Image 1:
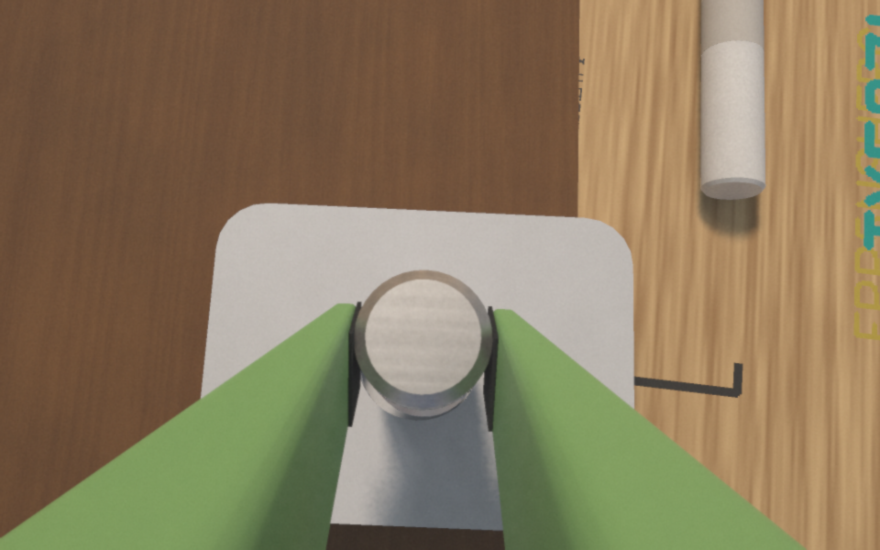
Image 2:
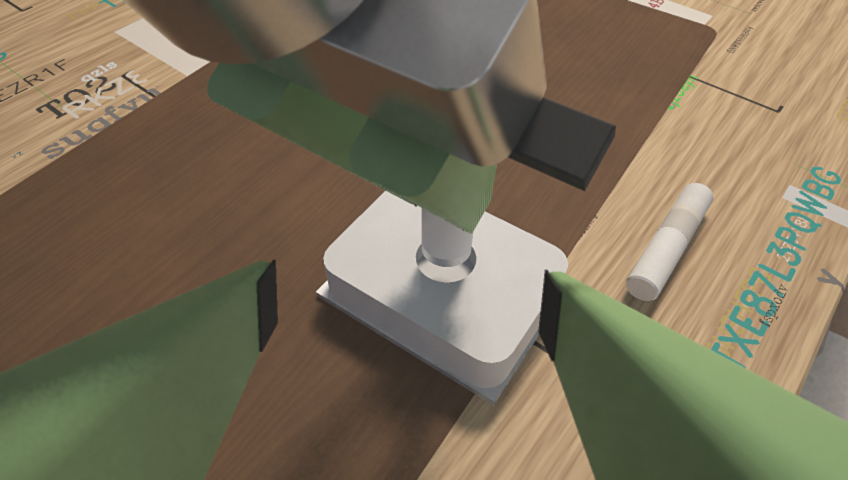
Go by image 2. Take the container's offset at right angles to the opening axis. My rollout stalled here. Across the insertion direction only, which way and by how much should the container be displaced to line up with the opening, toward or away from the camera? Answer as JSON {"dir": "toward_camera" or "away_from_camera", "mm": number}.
{"dir": "away_from_camera", "mm": 2.8}
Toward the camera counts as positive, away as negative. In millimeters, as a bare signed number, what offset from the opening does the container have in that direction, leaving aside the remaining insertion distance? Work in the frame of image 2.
2.8
